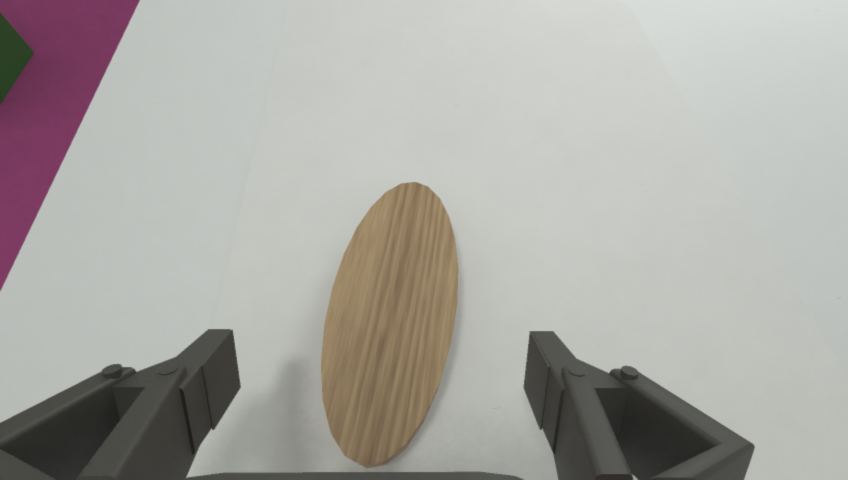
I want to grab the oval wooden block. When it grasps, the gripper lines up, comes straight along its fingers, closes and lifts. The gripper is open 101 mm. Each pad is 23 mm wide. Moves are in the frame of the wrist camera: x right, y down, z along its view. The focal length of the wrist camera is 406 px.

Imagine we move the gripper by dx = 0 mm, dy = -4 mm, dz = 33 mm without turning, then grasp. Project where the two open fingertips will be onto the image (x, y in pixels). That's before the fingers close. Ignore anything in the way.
(271, 328) and (506, 329)

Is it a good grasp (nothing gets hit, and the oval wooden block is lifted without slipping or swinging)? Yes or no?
Yes

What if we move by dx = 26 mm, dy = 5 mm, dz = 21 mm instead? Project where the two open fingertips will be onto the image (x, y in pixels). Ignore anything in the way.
(326, 357) and (576, 358)

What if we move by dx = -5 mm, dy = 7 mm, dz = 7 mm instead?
(231, 372) and (507, 372)
